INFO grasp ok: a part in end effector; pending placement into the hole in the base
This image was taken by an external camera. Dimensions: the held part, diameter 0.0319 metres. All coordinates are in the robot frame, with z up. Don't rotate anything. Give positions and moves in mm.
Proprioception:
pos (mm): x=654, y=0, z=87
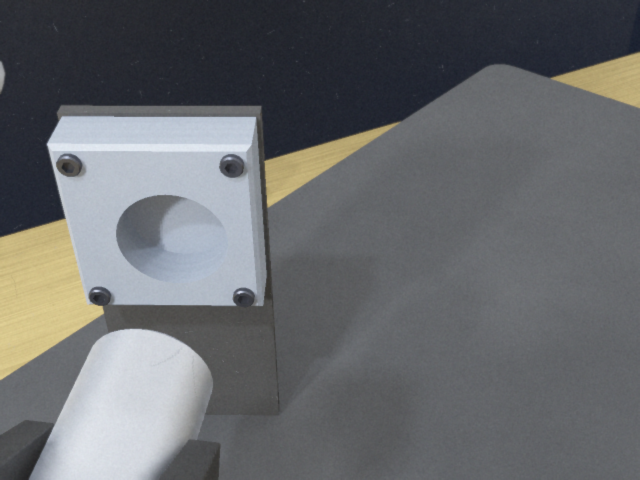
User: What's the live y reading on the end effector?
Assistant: 0 mm
